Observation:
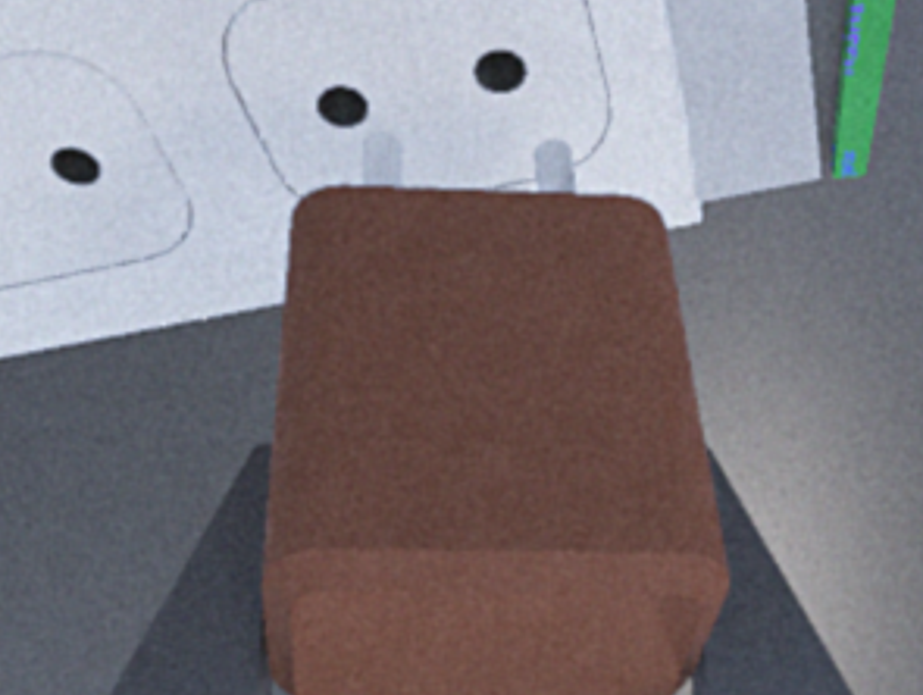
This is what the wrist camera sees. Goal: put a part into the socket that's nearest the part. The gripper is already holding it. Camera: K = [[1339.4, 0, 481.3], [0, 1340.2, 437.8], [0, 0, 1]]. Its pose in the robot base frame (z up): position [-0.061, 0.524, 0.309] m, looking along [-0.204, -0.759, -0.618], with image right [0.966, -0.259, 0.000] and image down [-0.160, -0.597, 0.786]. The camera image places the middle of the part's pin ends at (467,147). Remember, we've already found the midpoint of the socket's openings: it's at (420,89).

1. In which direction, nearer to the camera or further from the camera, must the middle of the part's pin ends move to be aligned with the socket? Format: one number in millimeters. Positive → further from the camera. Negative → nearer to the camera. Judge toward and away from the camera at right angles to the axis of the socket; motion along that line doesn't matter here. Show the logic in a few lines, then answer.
Tip at (467,147), socket at (420,89)
Gap along the axis ≈ 9.5 mm
Pushed straight in, it lands at (468,94)
Its miss has a component of 2.9 px further from the camera
Scale that way ≈ 7.12 px/mm
Offset = 2.9 / 7.12 = 0.4 mm
Answer: -0.4
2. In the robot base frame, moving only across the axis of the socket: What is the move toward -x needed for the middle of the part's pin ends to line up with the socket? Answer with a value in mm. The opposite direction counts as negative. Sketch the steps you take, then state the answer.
Move to the right ≈ -5.5 mm, along [0.95, -0.30, 0.00]
Move further from the camera ≈ -0.4 mm, along [-0.30, -0.95, 0.00]
x: -5.5 × 0.95 + -0.4 × -0.3 = -5.1 mm
Answer: +5.1
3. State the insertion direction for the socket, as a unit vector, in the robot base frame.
[0.00, 0.00, -1.00]
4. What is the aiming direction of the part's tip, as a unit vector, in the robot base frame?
[-0.04, 0.01, -1.00]
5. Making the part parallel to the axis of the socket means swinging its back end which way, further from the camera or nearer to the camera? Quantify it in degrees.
0°
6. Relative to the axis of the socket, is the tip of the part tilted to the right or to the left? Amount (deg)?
2° left
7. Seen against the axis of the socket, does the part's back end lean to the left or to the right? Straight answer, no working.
right
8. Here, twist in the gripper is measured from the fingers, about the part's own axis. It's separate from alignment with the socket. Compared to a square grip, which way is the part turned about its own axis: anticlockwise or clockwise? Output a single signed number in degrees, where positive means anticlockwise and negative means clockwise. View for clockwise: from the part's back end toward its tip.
-4
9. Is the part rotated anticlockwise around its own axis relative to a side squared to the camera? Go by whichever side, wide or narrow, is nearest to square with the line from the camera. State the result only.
no
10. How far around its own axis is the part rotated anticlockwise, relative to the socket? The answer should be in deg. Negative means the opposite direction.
-19
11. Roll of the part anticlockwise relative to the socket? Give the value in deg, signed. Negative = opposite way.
-19
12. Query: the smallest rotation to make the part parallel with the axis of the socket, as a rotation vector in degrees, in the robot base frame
[-1, -2, 0]
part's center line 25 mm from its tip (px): (475,311)
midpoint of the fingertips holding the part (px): (481,453)
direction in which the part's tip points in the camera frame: [-0.04, -0.79, 0.62]
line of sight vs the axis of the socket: 37°
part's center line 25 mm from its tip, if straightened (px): (466,311)
